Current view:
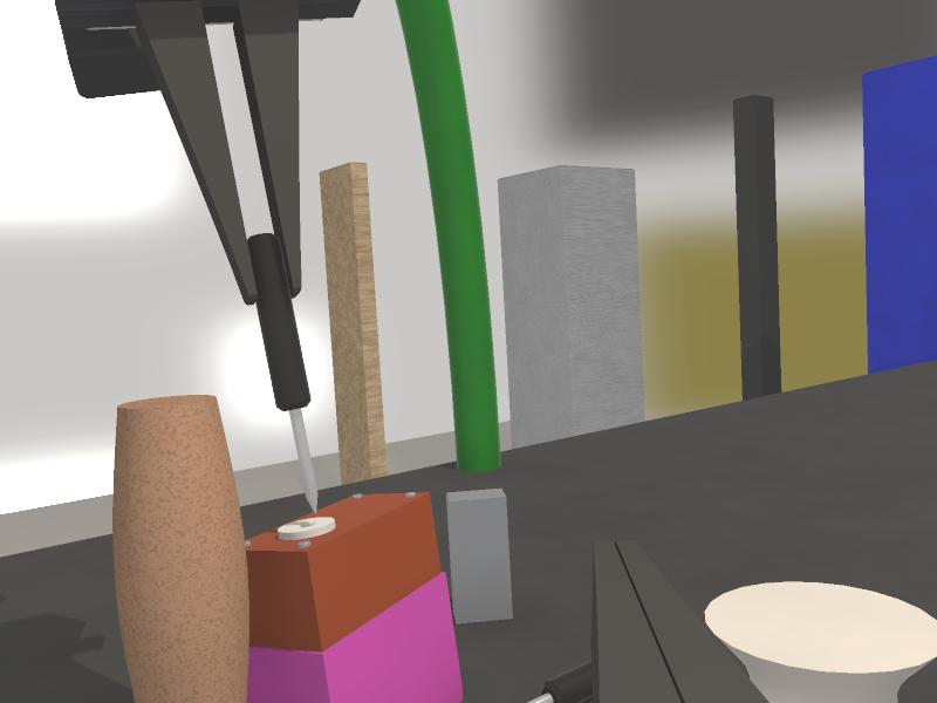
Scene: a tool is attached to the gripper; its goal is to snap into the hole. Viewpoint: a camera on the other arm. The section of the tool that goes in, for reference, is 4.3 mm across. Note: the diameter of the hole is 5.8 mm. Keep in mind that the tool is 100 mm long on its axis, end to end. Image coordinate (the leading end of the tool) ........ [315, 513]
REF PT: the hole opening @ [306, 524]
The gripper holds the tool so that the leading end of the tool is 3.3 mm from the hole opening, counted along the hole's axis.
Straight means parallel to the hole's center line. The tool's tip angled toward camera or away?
toward

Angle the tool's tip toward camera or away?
away

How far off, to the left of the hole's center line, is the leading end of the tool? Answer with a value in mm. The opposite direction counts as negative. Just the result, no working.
-4

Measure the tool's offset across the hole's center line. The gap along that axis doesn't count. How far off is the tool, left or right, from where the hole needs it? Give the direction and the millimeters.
4 mm right

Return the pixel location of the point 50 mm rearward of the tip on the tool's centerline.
[288, 374]

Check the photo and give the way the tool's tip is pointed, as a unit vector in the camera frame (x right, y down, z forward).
[0.20, 0.98, -0.01]

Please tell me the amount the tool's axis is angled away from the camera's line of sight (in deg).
82°

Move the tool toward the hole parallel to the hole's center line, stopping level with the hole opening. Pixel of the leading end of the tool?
[316, 522]

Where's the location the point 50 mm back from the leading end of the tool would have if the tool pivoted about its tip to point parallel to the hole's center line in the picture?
[294, 373]
